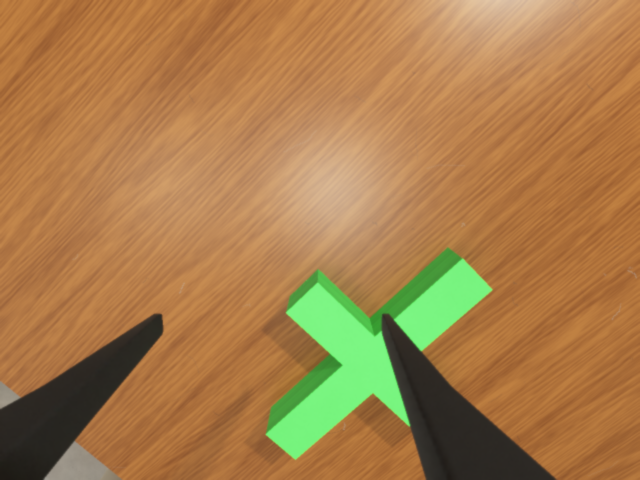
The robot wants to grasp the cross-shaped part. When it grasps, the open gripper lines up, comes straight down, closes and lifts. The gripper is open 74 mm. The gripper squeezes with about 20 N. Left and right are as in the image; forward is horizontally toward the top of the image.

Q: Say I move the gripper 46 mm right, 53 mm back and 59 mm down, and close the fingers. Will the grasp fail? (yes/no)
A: yes

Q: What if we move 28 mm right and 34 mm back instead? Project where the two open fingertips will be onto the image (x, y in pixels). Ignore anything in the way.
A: [250, 410] and [458, 411]

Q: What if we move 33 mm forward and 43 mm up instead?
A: [72, 264] and [415, 264]

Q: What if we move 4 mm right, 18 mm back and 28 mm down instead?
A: [202, 335] and [380, 335]

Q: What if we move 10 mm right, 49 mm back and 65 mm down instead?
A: [238, 357] and [379, 357]
